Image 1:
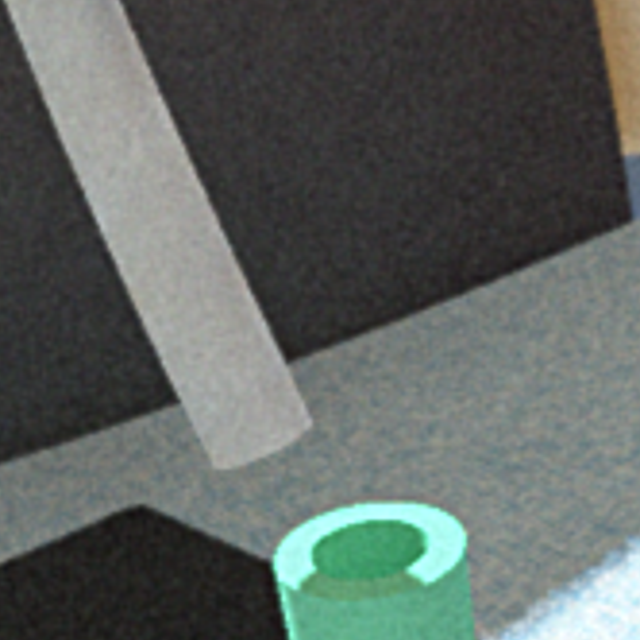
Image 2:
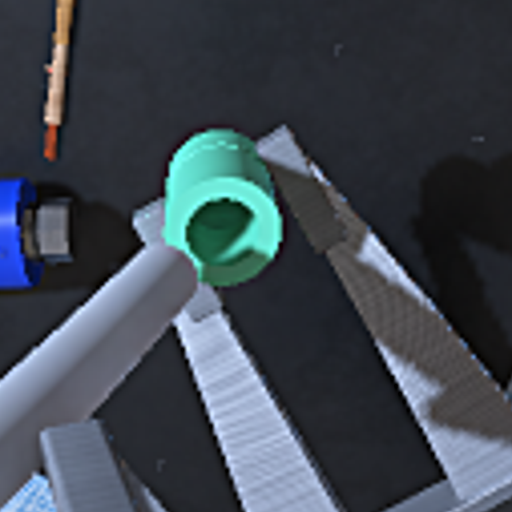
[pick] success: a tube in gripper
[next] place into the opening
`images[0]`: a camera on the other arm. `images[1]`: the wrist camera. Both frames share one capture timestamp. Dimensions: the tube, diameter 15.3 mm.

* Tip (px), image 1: (263, 444)
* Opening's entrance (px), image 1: (369, 548)
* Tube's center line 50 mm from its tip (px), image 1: (111, 118)
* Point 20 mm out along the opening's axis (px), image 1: (350, 421)
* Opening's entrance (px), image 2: (222, 233)
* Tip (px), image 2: (165, 276)
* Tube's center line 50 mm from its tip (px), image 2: (57, 387)
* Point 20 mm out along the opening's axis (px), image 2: (224, 268)
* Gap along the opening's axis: 16.8 mm
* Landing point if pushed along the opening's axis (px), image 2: (167, 246)
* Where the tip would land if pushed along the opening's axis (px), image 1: (282, 547)

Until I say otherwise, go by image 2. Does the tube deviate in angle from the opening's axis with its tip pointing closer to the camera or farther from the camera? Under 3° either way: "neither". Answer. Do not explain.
neither

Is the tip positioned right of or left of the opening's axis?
Left

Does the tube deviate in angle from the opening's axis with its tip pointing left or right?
Right

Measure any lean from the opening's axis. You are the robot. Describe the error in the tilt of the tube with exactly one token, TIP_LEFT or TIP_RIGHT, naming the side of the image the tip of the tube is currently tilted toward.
TIP_RIGHT

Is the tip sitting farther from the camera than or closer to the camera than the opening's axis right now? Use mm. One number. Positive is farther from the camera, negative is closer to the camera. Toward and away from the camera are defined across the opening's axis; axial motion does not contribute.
+2.9

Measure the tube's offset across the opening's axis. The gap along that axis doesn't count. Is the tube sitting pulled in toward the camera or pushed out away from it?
Pushed out away from the camera, 2.9 mm.
